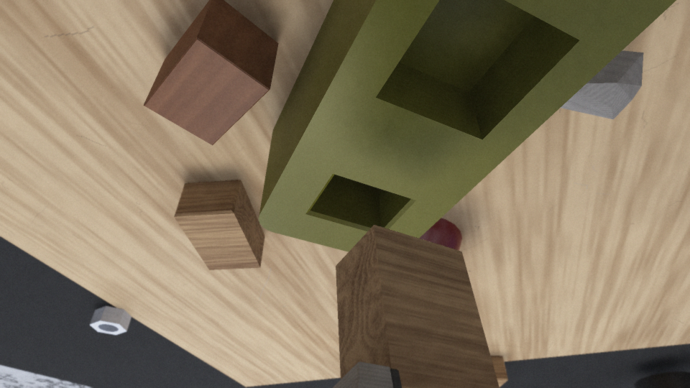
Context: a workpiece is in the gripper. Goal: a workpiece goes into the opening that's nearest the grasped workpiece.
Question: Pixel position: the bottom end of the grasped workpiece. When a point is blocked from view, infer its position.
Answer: (397, 255)
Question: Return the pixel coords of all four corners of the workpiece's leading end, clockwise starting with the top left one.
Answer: (374, 224), (455, 249), (416, 281), (340, 261)
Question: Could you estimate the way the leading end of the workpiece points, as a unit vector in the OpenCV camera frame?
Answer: [-0.05, -0.74, 0.67]
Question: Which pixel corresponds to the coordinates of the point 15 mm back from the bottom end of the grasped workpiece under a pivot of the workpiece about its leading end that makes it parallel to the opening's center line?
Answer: (402, 313)
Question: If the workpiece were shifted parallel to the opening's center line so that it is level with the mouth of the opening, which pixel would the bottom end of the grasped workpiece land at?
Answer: (390, 175)
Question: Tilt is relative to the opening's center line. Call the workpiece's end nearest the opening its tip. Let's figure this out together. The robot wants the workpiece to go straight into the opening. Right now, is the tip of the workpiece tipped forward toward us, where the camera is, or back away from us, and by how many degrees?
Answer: Back away from us, 1.8 degrees.
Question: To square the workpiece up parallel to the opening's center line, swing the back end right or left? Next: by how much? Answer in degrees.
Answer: 3.3° left
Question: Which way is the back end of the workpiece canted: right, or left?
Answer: It's canted right.
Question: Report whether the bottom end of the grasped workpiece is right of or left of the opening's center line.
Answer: right
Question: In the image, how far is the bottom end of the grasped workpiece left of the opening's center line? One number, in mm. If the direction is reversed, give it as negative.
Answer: -10
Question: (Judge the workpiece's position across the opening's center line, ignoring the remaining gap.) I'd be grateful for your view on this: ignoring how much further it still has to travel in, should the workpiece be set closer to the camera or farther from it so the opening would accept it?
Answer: farther
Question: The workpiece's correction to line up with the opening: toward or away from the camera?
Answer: Away
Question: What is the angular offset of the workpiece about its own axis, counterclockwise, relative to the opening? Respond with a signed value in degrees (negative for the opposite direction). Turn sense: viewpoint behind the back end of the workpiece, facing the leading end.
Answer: -3.2
